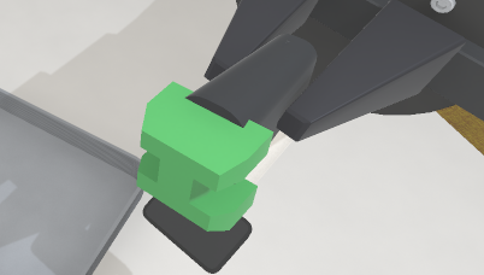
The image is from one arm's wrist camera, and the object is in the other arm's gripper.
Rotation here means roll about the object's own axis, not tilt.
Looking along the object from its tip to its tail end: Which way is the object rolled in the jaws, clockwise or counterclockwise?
Counterclockwise
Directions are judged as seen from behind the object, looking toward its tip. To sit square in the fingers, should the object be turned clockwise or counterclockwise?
Counterclockwise
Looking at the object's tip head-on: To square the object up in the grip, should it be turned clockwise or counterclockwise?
Clockwise
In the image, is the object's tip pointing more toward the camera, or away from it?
Toward
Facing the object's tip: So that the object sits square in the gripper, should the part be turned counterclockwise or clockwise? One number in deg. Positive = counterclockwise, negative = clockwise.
-12.5
